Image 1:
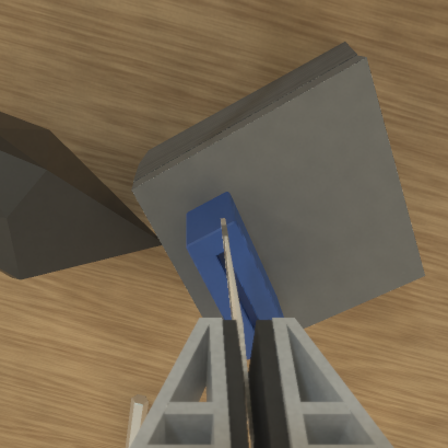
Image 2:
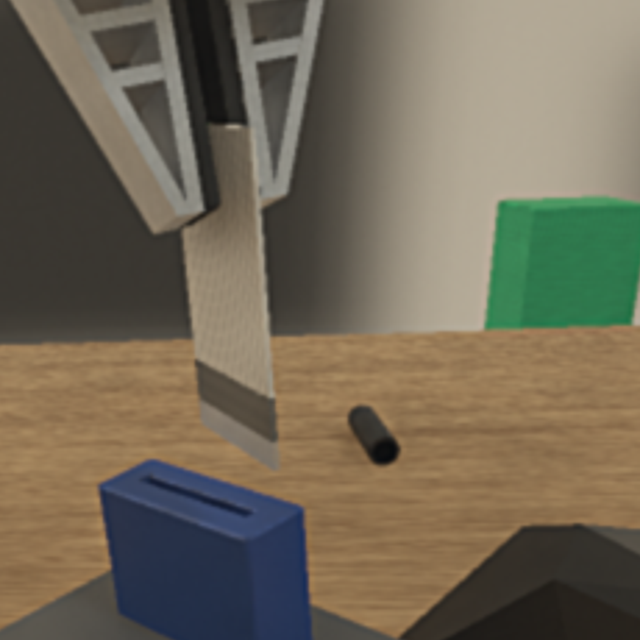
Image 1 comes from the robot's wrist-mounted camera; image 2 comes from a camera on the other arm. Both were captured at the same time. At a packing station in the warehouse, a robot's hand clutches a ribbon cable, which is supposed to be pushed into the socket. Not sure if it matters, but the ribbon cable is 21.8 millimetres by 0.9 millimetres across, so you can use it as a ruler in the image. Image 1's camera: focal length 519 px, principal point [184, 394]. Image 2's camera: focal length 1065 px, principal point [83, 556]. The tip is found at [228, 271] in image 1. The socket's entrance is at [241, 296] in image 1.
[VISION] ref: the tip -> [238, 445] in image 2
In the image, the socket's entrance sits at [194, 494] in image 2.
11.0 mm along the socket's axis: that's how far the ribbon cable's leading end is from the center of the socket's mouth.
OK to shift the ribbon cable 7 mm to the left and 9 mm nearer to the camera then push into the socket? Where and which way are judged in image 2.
Not yet. That move goes the wrong way. Turn the ribbon cable 19° anticlockwise, as seen from its back end. Move the ribbon cable 7 mm to the left and 9 mm further from the camera. Then push it straight in.

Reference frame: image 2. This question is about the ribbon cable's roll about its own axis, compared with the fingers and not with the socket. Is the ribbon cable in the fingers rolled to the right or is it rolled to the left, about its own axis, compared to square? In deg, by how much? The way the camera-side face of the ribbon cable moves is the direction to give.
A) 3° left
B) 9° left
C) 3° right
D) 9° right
D
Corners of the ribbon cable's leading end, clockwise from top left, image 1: [220, 218], [225, 218], [235, 319], [231, 319]
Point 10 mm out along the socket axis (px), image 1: [246, 316]
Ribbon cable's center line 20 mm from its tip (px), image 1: [235, 318]
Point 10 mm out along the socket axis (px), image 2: [187, 433]
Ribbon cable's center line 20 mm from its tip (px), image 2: [225, 303]
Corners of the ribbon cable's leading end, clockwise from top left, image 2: [201, 424], [207, 422], [280, 469], [273, 471]
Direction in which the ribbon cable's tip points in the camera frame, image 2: [0.15, 0.88, 0.46]
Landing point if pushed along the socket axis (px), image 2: [245, 515]
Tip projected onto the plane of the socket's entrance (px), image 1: [225, 252]

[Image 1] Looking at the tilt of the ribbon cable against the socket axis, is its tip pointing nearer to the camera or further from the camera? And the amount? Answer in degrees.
0°

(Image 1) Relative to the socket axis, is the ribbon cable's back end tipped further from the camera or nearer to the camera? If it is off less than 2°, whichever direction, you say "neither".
neither

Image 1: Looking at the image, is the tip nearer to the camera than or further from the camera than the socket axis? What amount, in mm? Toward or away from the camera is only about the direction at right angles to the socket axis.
Nearer, 11 mm
